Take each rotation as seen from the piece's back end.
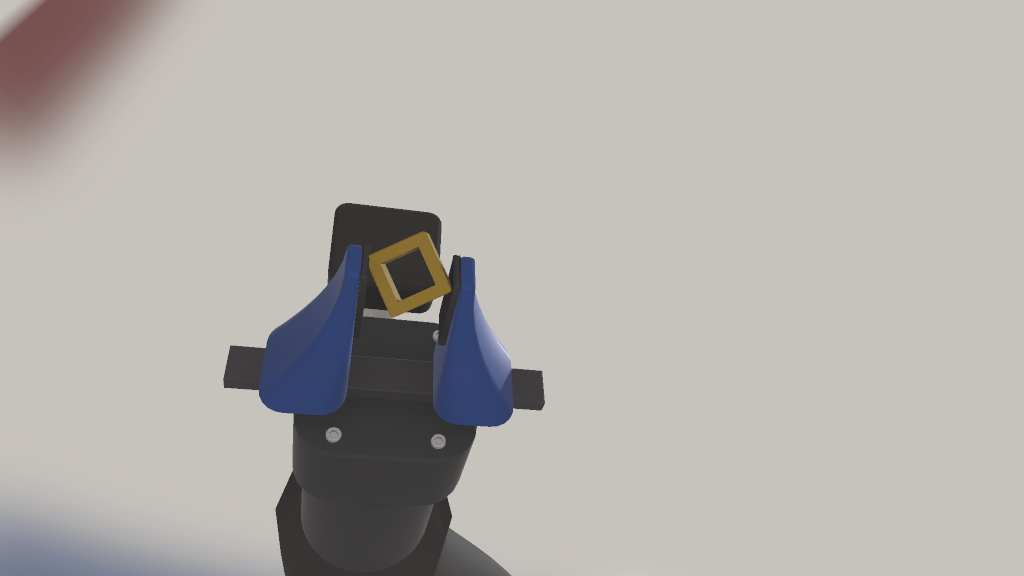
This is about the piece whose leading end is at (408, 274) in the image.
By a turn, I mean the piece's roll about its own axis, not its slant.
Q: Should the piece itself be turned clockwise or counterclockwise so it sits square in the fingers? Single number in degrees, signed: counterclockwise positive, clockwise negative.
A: 30.1
